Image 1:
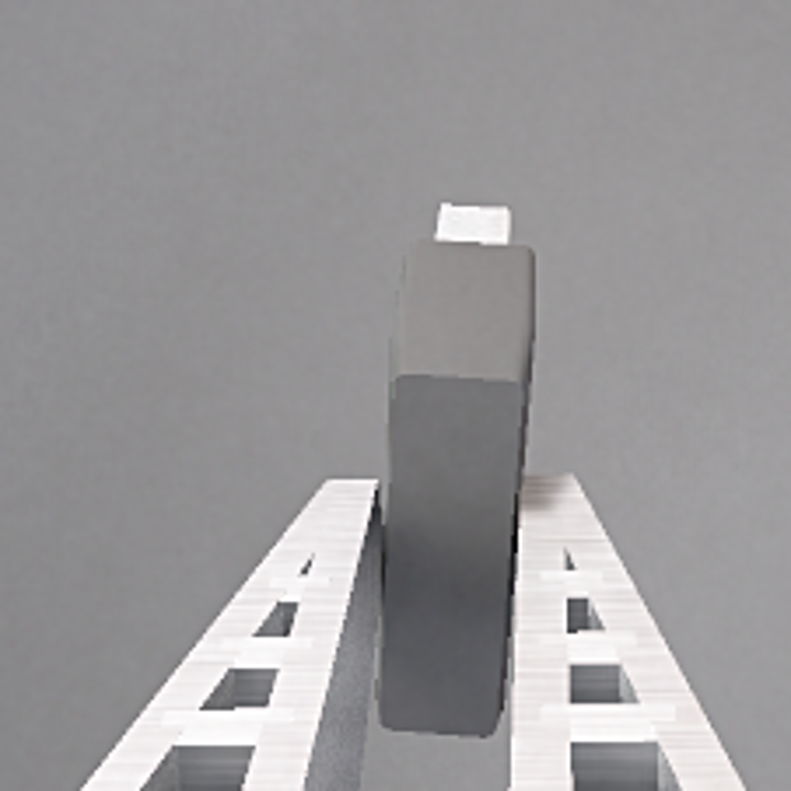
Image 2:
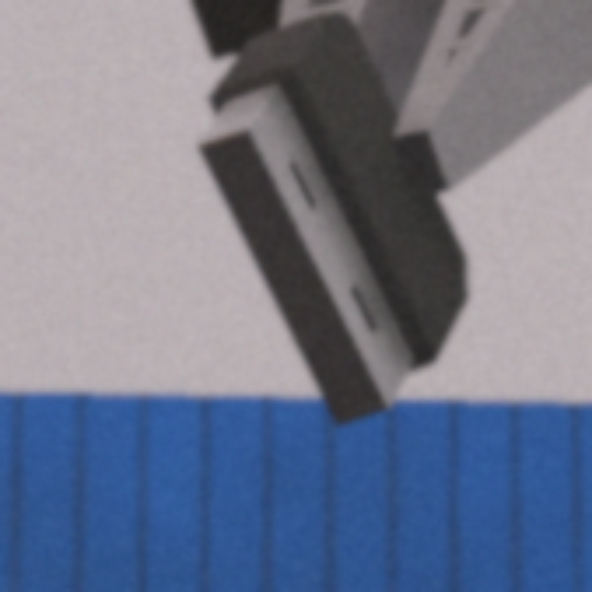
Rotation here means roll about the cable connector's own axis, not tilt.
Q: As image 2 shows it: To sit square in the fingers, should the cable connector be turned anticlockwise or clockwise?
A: Clockwise
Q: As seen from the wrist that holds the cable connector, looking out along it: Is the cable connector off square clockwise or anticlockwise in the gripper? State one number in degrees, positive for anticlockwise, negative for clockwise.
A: -6
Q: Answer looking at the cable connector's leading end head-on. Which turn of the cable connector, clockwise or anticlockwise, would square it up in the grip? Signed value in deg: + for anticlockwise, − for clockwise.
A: -6
